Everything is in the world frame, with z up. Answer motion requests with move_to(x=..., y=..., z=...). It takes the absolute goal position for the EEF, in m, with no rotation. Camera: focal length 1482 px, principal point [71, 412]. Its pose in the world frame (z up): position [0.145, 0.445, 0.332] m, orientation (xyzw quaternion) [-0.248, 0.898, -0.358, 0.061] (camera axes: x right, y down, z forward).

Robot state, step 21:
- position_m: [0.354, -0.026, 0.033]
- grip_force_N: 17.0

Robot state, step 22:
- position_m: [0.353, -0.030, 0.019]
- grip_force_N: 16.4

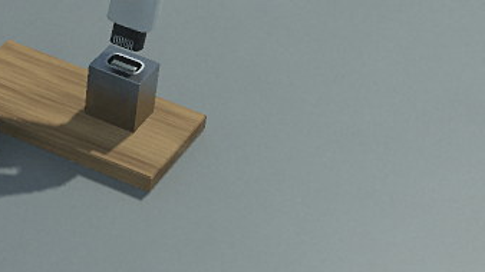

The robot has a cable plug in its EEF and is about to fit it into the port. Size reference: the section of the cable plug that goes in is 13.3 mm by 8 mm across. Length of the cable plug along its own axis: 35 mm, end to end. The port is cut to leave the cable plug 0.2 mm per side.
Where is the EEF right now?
[0.353, -0.030, 0.019]
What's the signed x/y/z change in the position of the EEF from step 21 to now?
[-0.001, -0.004, -0.014]
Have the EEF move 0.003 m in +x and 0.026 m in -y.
move_to(x=0.356, y=-0.056, z=0.019)
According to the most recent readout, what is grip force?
16.4 N
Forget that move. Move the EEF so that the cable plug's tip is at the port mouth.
move_to(x=0.351, y=-0.026, z=0.013)
